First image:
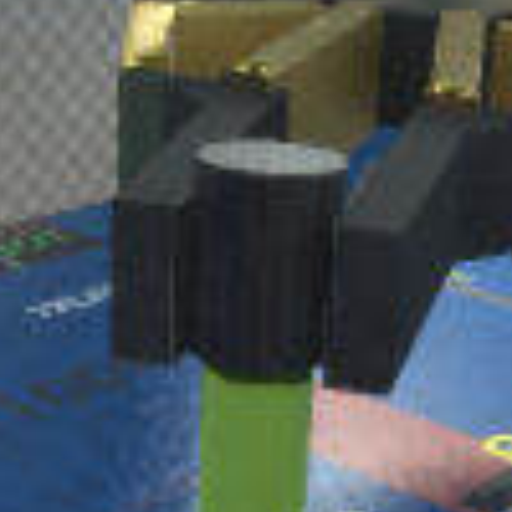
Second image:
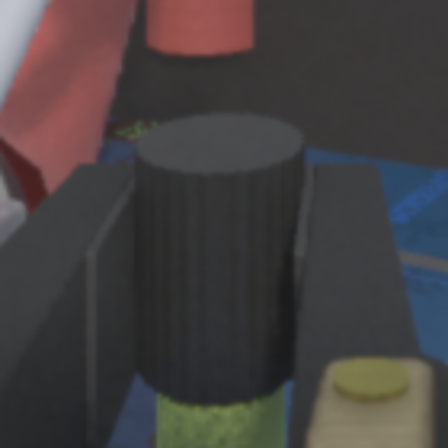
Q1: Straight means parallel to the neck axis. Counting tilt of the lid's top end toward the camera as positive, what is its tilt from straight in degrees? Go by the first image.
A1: -3°
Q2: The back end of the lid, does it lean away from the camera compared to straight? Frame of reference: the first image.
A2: Yes
